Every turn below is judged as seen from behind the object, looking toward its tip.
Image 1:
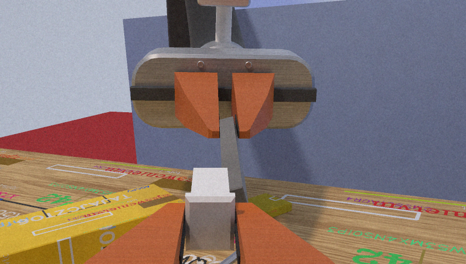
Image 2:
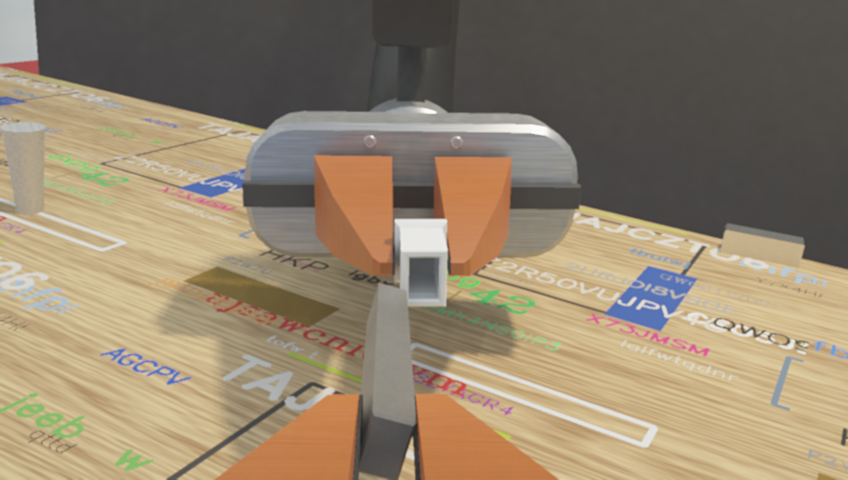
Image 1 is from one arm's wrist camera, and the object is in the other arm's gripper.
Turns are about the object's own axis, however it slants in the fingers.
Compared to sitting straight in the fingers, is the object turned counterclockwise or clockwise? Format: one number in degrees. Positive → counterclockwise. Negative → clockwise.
-15.9
